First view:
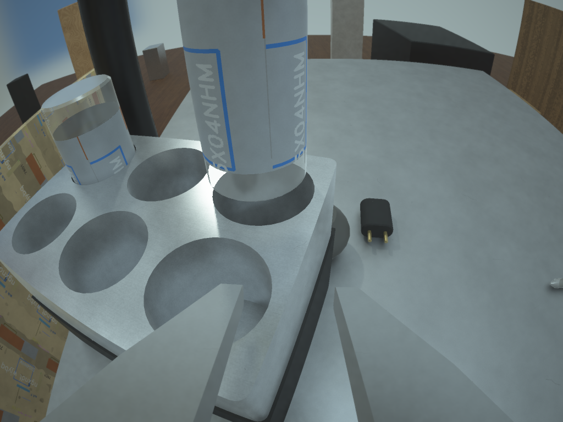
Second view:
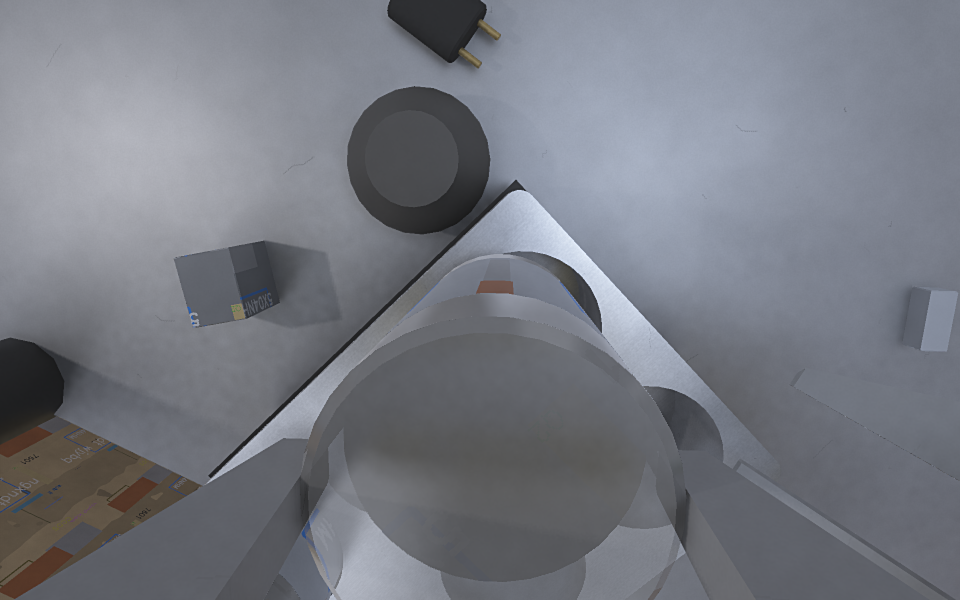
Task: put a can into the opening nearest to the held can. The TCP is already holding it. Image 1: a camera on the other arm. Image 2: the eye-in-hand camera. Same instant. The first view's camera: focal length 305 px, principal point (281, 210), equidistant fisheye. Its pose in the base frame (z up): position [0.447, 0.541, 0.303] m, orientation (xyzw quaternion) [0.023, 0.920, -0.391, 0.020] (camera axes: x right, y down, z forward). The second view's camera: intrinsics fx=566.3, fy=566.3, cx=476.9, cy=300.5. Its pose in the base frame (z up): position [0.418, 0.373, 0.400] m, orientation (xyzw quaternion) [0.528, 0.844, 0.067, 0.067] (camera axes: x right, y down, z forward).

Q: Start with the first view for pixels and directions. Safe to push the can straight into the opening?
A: No. Move the can 2 mm right and 8 mm closer to the camera. Then push it straight in.
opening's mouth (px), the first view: (262, 188)
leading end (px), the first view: (257, 171)
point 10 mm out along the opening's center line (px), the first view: (261, 174)
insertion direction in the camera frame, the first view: [0.05, 0.72, 0.69]
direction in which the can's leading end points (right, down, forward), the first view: [0.03, 0.74, 0.68]
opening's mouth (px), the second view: (522, 330)
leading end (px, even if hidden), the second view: (500, 332)
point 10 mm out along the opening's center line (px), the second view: (523, 336)
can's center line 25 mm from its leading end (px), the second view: (499, 348)
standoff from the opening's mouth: 6 mm
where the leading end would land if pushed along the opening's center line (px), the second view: (500, 328)
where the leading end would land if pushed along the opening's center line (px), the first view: (258, 180)
